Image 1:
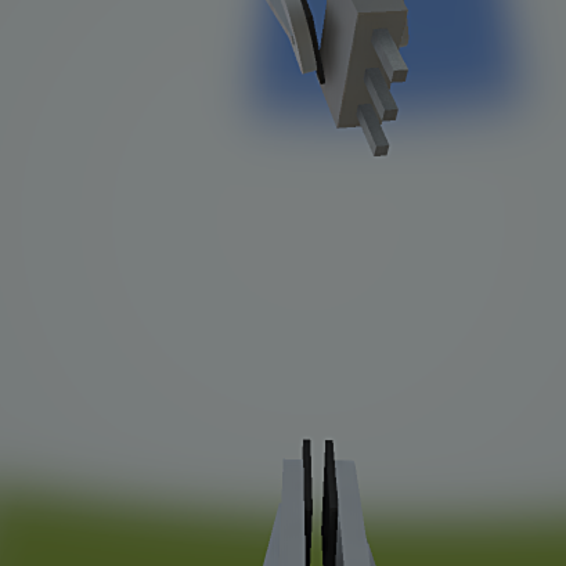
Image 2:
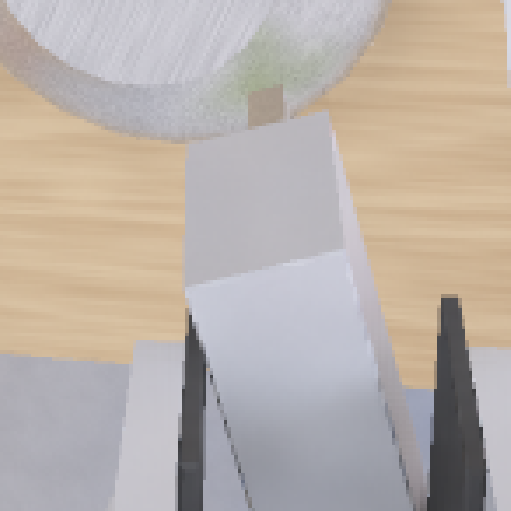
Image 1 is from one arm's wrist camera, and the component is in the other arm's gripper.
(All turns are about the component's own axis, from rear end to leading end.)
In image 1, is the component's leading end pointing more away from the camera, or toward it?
Toward

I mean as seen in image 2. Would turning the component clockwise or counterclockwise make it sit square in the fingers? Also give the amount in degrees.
Clockwise, 16°

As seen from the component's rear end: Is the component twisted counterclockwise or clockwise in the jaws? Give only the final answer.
Counterclockwise

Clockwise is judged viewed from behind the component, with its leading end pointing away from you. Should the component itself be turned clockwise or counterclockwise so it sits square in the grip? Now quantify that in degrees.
Clockwise, 16°
